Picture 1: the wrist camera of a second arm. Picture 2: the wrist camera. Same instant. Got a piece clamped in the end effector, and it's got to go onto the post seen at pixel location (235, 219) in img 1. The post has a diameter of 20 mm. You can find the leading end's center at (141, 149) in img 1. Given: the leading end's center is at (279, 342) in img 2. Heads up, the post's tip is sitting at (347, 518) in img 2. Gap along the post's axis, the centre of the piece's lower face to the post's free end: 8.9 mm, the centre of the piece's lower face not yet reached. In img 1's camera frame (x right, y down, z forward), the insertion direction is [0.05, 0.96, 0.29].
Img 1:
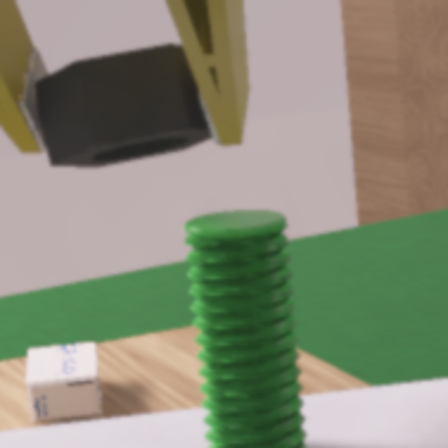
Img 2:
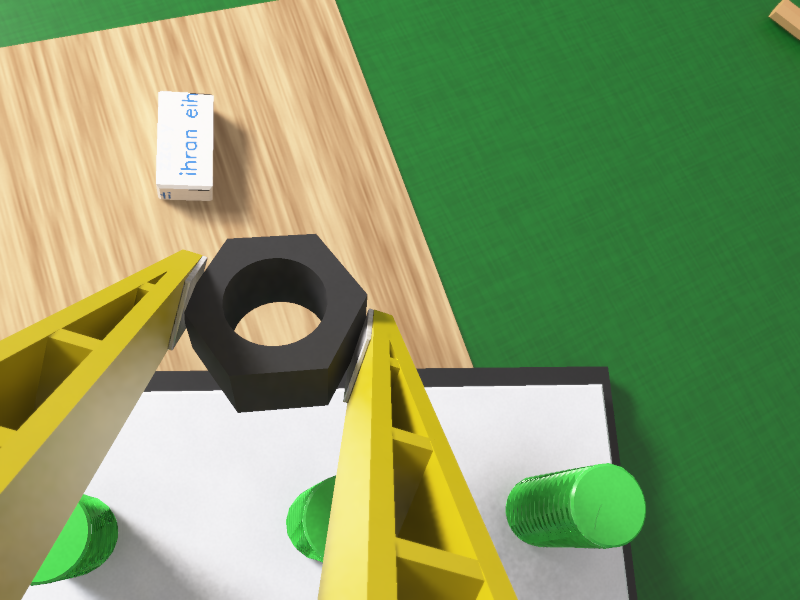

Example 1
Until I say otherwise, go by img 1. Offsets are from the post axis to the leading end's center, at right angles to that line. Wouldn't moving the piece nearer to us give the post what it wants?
Yes
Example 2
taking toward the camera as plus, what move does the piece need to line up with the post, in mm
+37 mm
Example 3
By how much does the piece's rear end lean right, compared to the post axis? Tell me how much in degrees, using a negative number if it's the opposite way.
-7
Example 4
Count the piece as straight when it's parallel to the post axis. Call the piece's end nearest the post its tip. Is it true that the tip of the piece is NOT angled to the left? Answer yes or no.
yes
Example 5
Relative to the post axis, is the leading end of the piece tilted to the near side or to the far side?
Near side
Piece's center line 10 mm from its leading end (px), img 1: (130, 100)
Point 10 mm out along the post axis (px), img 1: (229, 166)
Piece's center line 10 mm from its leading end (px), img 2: (277, 318)
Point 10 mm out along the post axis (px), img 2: (354, 517)
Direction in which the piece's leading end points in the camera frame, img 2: [-0.07, 0.53, 0.84]
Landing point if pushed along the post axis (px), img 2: (277, 351)
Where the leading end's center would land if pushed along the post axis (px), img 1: (146, 192)
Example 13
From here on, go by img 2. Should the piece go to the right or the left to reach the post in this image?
The right
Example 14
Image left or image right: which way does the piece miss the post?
Image left
